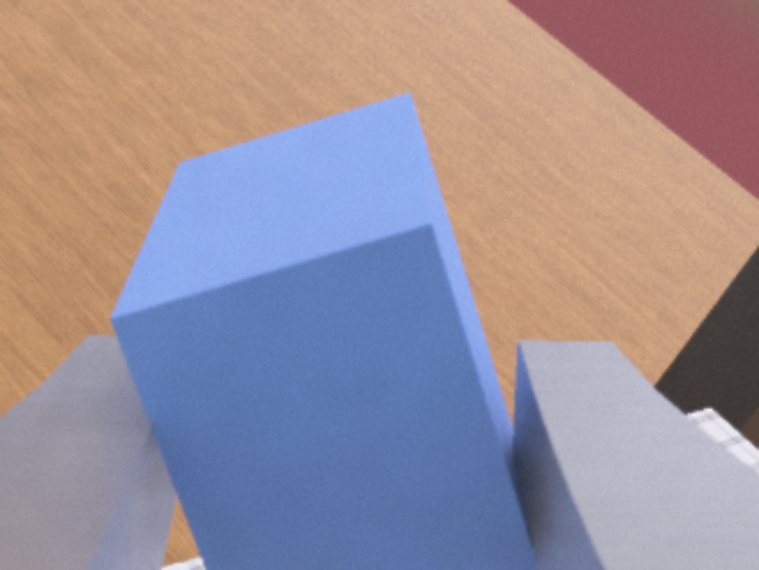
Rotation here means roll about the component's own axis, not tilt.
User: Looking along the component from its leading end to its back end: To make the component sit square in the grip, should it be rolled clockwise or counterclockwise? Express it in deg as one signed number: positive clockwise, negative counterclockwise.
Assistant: -18
